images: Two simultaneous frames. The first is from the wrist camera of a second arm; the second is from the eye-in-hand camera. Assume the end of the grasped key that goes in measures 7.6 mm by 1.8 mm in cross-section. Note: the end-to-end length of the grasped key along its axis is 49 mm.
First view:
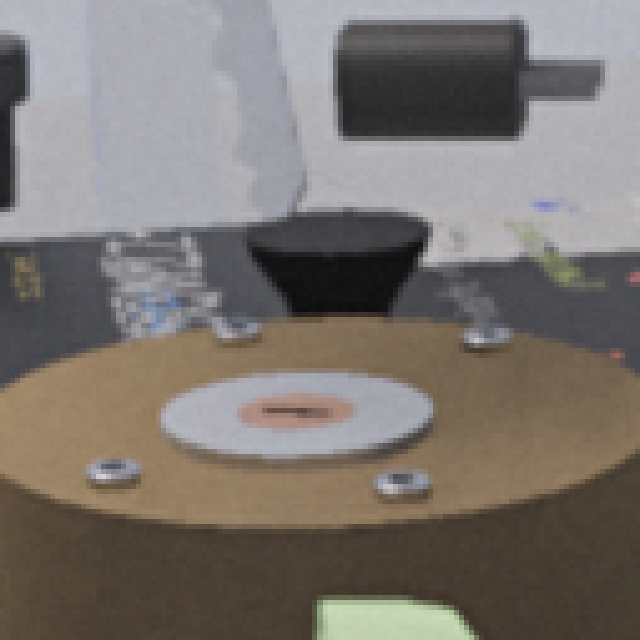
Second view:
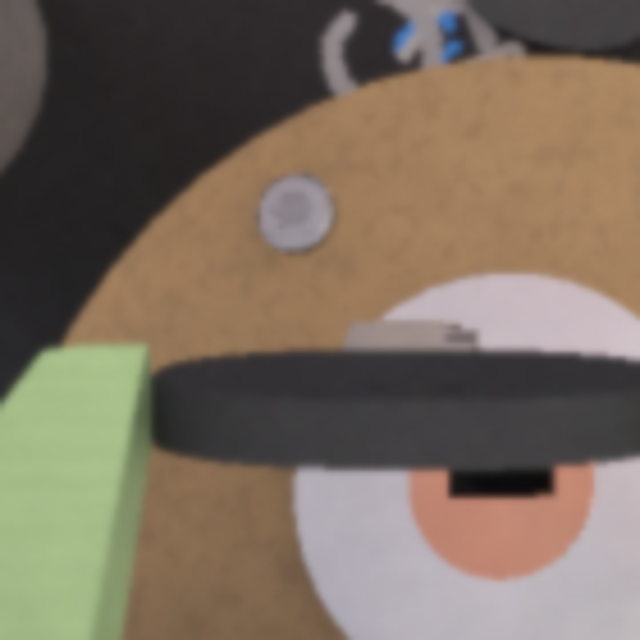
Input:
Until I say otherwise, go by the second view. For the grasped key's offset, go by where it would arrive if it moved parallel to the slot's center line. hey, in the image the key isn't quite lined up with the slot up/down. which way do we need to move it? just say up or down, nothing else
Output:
down
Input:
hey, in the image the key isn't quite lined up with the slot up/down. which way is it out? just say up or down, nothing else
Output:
up
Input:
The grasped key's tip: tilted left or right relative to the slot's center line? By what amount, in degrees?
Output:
left, 14°
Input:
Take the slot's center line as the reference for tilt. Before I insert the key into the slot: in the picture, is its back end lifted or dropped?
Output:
Dropped
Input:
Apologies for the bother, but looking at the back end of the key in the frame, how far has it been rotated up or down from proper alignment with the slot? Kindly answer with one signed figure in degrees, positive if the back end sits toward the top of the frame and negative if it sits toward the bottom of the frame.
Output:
-17°
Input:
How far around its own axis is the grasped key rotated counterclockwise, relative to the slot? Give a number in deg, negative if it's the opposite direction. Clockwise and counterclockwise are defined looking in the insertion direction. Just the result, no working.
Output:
-1
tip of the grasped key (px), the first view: [279, 218]
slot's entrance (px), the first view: [296, 412]
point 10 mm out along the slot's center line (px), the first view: [293, 327]
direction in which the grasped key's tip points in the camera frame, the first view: [0.20, 0.98, -0.08]
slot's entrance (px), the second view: [500, 483]
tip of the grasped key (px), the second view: [413, 334]
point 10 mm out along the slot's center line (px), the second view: [469, 463]
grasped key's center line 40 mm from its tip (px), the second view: [413, 408]
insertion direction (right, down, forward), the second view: [0.25, 0.28, 0.93]
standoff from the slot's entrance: 24.2 mm
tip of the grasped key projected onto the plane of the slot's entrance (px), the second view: [495, 401]
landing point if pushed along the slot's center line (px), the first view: [288, 428]
